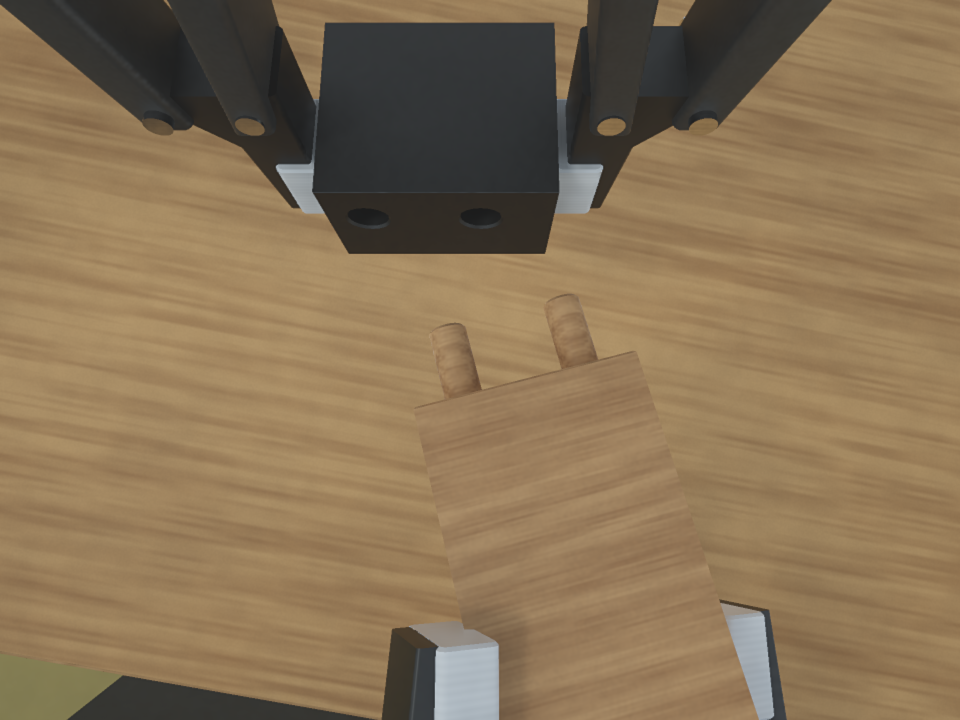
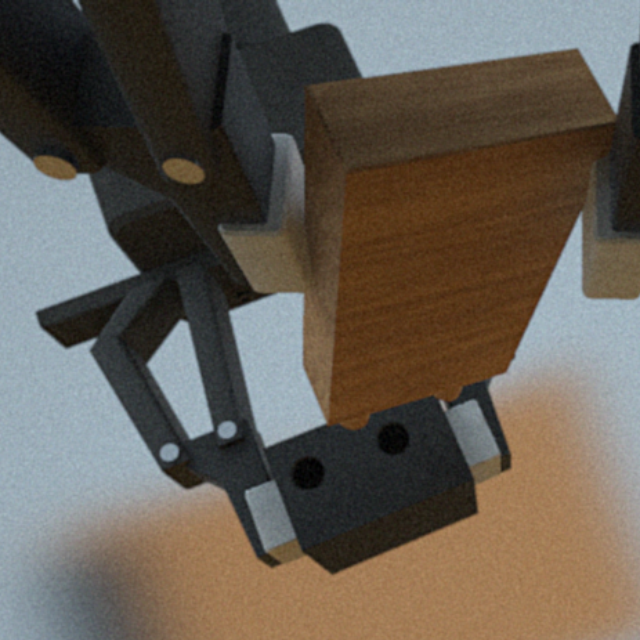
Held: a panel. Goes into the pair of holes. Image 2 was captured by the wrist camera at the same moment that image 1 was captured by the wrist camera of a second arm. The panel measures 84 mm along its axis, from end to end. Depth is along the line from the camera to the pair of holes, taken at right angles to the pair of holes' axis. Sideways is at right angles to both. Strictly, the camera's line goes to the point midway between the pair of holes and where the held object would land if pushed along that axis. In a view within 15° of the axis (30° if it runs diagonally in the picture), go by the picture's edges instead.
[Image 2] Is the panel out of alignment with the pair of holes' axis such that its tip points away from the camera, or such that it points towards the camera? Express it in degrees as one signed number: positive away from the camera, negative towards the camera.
-0.5

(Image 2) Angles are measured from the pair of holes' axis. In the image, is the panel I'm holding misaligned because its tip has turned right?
No

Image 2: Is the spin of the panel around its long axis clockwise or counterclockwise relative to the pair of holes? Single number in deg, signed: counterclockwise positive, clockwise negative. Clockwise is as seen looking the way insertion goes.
0.6

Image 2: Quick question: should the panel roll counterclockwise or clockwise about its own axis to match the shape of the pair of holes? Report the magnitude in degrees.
0.6° clockwise

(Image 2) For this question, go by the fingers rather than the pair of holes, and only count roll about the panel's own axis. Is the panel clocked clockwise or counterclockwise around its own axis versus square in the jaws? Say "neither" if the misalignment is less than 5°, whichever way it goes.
Counterclockwise

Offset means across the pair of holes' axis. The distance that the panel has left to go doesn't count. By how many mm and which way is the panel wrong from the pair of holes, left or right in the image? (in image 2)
15 mm right

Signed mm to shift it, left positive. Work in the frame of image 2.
15 mm
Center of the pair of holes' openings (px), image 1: (424, 218)
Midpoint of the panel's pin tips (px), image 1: (503, 314)
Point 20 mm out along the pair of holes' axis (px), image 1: (421, 316)
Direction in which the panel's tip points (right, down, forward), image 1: [-0.25, -0.94, 0.24]
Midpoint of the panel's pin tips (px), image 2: (399, 402)
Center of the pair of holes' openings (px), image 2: (350, 455)
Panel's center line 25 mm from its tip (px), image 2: (414, 343)
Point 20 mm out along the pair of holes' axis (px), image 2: (334, 428)
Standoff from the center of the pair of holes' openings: 20 mm
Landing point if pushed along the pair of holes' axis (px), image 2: (409, 431)
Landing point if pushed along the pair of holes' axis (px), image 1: (503, 218)
